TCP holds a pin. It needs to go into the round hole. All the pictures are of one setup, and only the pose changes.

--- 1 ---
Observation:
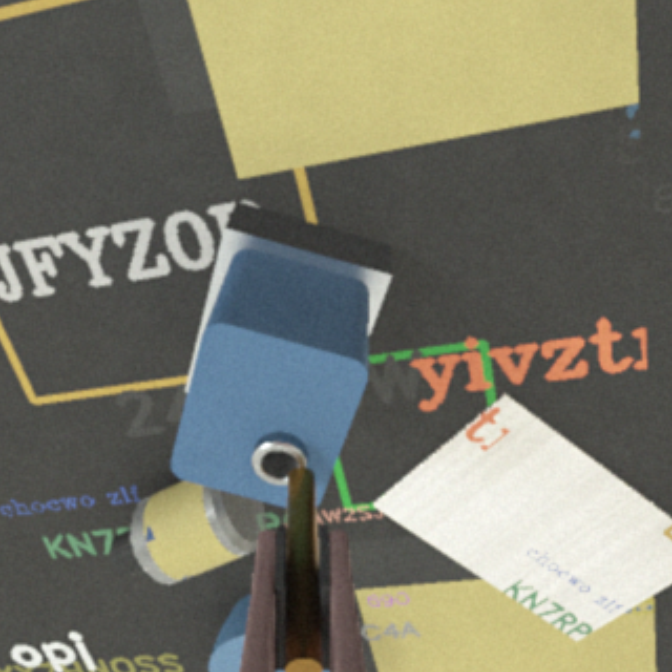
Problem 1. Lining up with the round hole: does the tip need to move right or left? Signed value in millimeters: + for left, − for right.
+4.8
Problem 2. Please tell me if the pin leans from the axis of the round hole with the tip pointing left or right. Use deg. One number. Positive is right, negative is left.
-5

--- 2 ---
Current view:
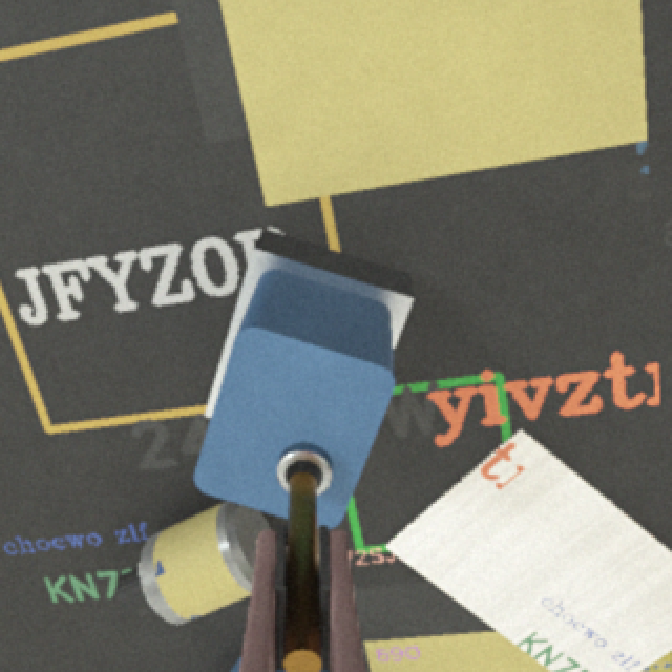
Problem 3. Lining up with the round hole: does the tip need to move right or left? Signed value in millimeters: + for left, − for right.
0.0
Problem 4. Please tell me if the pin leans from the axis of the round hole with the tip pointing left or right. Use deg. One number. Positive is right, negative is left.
-5

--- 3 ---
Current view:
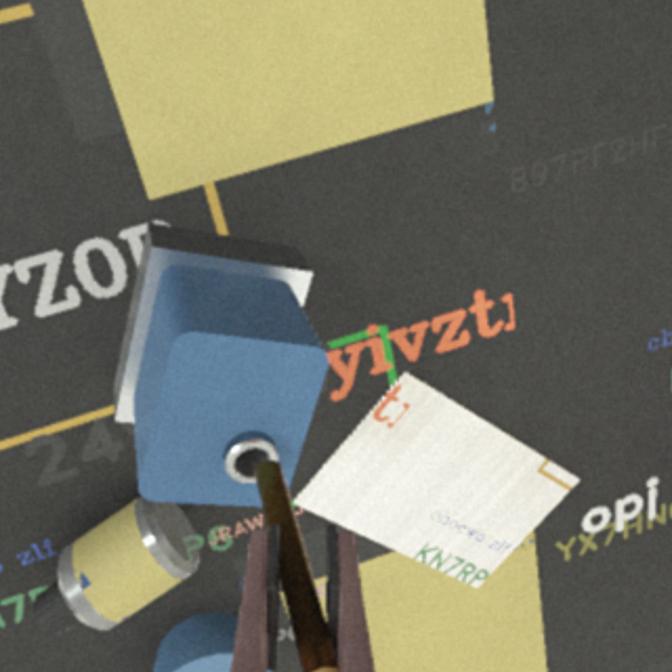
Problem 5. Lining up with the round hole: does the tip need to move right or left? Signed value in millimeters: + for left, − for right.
+2.6

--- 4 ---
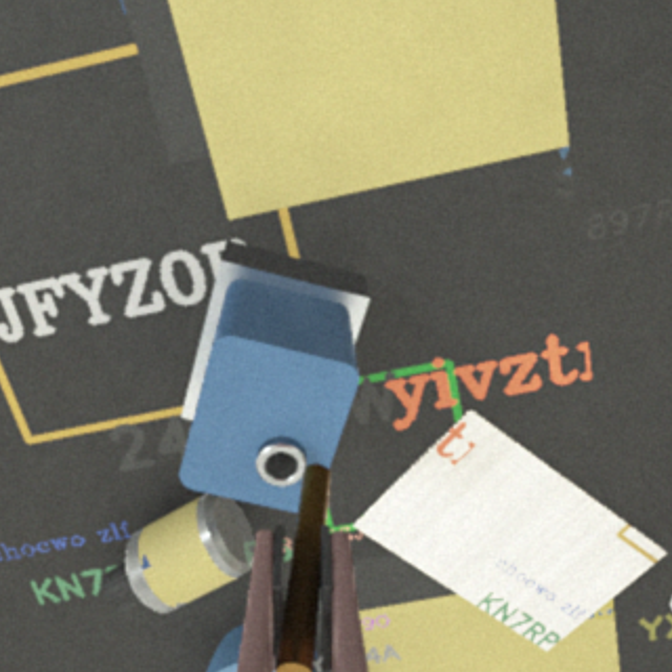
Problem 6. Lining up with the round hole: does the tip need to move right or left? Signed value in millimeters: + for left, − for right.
+7.5
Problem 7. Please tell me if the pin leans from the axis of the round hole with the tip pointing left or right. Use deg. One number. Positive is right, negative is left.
+6

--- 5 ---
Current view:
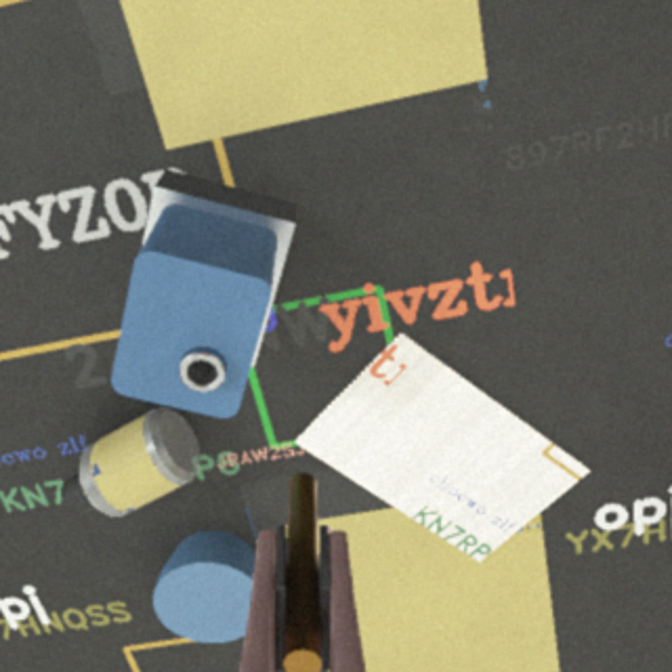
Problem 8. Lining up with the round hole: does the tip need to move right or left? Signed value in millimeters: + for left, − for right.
+25.4
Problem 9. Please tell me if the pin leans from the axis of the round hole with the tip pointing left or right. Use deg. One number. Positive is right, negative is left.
-1

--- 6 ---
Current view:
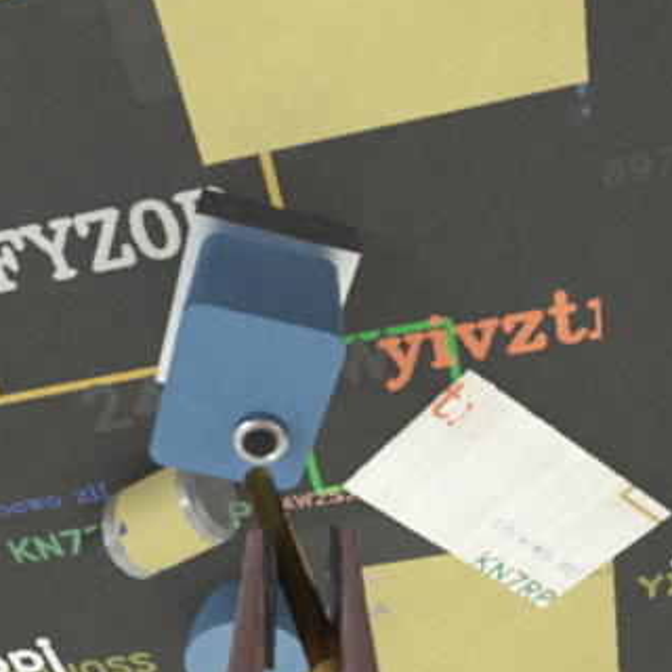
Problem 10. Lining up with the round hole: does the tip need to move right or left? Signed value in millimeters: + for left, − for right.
-0.2
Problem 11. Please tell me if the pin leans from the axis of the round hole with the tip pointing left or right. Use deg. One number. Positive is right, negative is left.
-18

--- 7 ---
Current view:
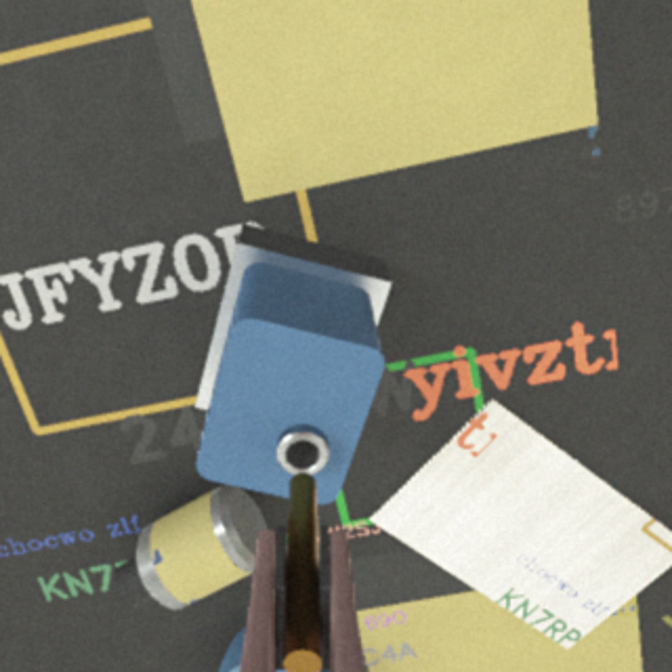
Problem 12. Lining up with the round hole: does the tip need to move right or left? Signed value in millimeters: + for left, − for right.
0.0
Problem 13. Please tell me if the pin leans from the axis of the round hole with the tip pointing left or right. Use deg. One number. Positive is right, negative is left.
0

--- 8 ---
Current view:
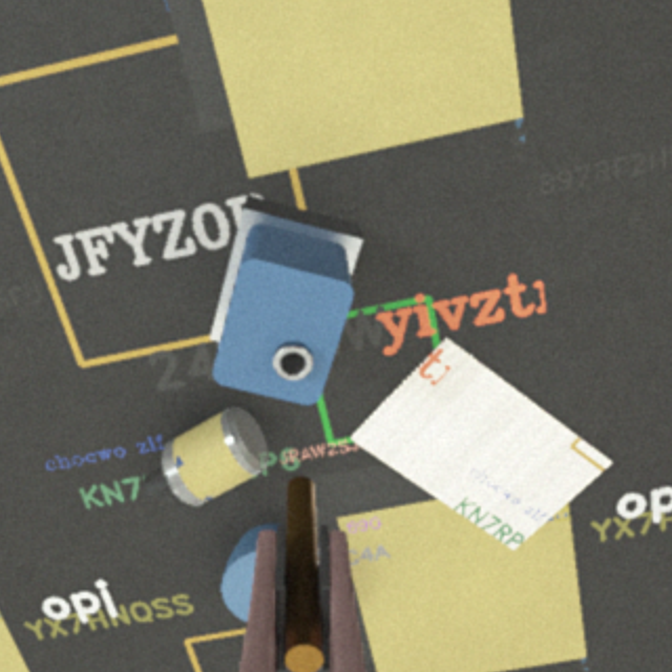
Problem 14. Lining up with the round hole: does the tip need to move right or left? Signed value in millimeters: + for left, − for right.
+2.3
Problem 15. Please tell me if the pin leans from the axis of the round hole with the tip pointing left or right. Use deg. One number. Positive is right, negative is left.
-1
